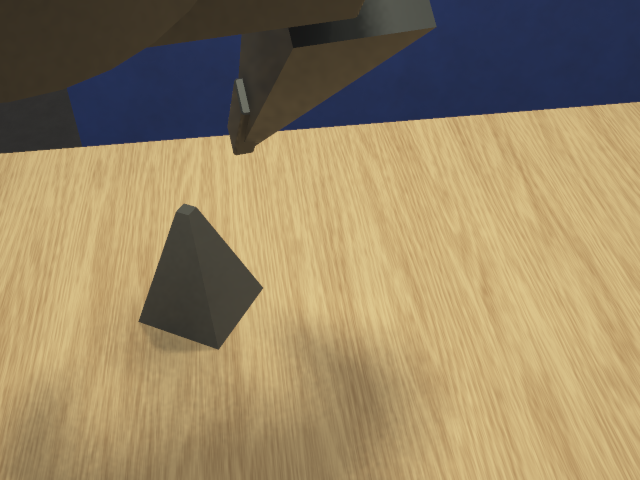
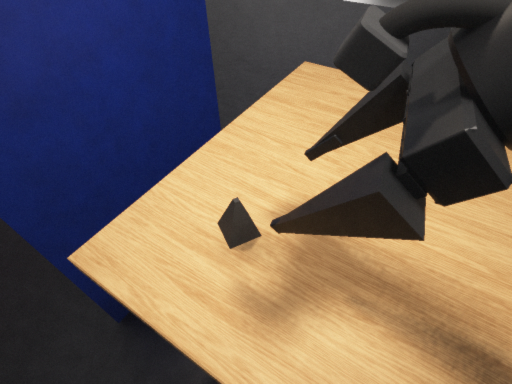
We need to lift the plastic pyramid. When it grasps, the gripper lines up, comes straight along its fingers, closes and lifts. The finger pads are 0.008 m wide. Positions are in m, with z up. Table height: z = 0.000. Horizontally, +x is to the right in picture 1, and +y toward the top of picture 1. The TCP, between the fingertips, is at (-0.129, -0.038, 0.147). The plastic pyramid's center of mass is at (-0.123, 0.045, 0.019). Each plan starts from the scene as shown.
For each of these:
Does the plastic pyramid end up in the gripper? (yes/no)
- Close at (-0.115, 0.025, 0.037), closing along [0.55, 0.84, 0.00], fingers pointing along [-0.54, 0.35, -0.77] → no
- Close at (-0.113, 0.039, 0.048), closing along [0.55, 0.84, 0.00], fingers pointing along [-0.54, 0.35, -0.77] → no
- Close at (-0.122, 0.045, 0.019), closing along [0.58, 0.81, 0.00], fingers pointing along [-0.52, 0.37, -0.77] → yes
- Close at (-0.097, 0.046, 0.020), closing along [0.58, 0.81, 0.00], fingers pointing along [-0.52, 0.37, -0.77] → no
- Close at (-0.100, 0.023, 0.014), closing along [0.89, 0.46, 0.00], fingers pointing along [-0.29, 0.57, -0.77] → no
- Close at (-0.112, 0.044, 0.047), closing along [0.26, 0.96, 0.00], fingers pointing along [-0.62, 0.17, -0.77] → no
